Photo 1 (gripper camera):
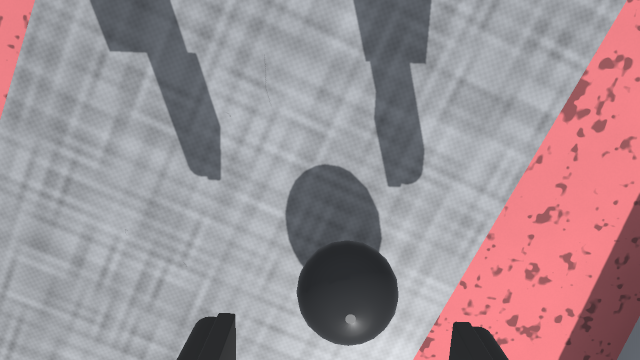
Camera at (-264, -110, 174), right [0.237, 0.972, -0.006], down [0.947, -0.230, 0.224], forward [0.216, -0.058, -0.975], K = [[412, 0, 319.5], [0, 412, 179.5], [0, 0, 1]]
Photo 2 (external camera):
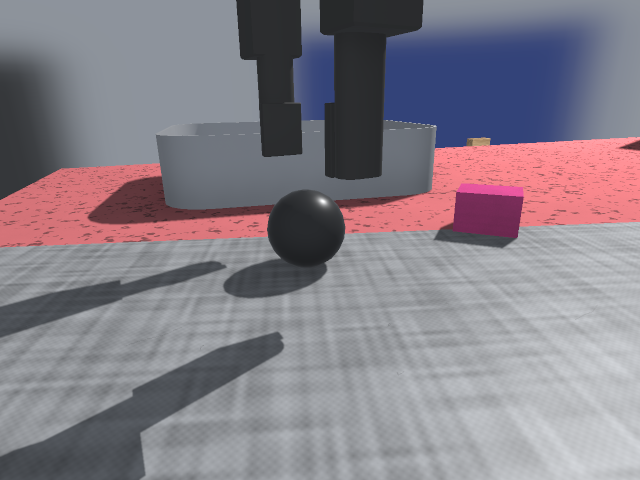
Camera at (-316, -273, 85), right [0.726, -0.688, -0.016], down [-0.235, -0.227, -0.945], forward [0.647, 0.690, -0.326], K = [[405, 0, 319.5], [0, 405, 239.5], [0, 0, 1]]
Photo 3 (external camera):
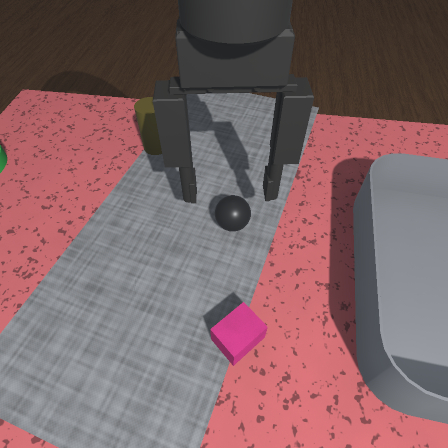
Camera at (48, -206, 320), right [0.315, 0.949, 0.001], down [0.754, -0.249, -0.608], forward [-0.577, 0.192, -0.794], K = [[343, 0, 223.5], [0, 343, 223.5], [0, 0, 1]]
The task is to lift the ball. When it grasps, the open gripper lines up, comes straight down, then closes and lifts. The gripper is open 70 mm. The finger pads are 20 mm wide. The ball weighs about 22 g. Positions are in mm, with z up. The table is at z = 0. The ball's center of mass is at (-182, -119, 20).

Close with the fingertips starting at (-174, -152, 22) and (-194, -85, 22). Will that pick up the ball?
Yes
